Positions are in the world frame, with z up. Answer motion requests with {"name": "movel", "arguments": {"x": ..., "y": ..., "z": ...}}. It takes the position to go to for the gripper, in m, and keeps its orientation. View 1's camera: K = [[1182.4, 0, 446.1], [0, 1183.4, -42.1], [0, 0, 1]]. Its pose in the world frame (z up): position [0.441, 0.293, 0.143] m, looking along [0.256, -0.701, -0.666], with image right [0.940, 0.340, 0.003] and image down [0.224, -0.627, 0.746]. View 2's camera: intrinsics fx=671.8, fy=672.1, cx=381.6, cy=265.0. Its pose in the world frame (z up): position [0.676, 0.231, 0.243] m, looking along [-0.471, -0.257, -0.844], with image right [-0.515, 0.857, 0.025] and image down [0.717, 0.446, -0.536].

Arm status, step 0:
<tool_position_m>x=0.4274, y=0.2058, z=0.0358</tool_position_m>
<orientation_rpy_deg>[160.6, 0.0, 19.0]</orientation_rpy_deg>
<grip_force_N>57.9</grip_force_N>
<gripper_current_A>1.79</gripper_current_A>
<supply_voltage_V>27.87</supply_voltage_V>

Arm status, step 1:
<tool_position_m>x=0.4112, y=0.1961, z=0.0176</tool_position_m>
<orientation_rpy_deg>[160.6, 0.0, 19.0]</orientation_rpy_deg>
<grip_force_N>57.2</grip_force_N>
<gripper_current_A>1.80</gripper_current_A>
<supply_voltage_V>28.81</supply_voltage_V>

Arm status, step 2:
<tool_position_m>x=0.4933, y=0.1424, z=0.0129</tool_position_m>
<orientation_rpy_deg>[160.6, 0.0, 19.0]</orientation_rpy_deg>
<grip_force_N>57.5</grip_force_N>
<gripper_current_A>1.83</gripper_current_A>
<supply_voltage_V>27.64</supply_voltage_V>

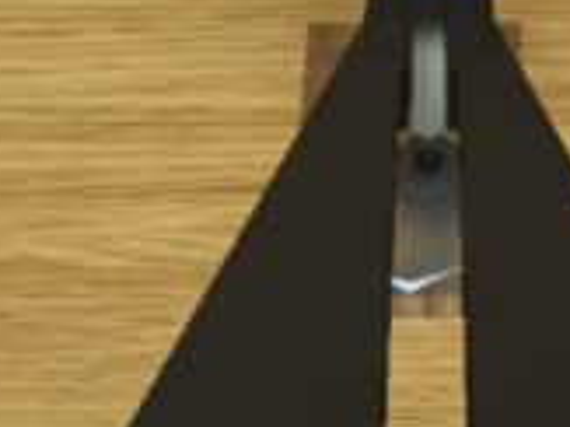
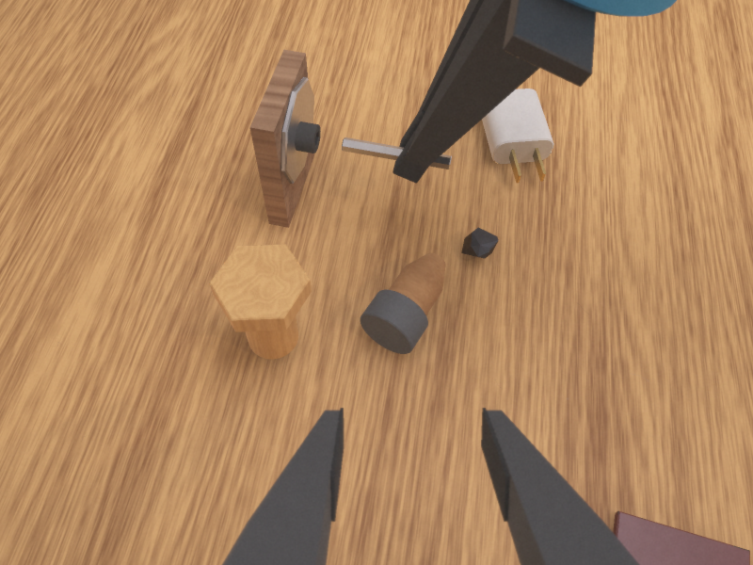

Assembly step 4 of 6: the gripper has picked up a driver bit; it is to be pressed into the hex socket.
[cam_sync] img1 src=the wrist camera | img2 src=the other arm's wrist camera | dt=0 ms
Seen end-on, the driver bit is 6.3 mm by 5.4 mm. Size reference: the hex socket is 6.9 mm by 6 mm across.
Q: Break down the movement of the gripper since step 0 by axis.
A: x=0.0659, y=-0.0634, z=-0.0229
